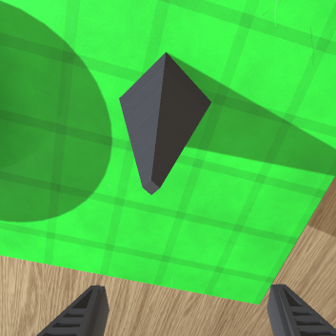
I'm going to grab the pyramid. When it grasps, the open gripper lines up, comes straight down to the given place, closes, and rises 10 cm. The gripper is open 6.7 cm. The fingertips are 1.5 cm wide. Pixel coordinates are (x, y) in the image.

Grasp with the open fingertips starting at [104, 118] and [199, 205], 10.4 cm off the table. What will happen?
It's held firmly, and lifts cleanly.
